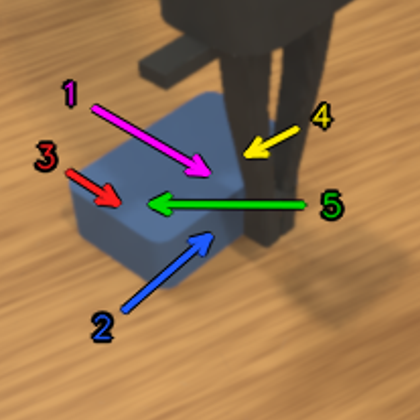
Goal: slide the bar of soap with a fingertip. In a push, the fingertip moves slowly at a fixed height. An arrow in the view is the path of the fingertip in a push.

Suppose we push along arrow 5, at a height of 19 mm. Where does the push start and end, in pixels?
From (302, 205) to (152, 204)

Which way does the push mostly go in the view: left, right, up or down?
left

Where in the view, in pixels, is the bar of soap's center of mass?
(188, 184)

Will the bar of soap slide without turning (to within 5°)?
No.
